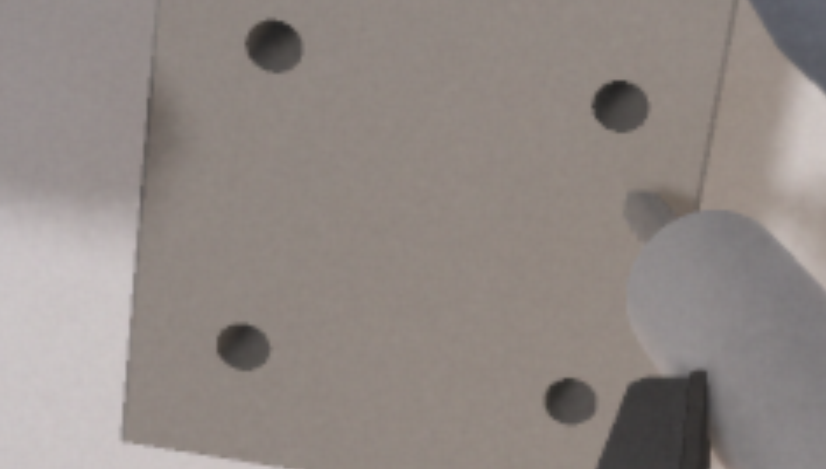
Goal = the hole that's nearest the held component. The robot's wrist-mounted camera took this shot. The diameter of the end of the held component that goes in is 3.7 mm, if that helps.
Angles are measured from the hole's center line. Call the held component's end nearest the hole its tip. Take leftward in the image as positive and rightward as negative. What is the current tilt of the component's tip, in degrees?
16°

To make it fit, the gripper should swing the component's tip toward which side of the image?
Right

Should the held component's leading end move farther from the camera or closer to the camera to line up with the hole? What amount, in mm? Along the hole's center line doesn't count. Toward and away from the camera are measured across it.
7.7 mm closer

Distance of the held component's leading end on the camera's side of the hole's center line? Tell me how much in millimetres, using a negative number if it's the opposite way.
-7.7

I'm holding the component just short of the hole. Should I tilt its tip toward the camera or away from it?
Toward the camera.

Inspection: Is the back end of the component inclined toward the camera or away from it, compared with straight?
The back end is inclined 13° toward the camera.
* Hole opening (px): (620, 106)
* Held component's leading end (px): (629, 193)
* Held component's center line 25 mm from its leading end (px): (708, 290)
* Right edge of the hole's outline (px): (648, 112)
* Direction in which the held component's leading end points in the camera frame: [-0.30, -0.20, 0.93]

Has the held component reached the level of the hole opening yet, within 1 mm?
Yes
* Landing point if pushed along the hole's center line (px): (629, 191)
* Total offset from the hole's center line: 8.0 mm
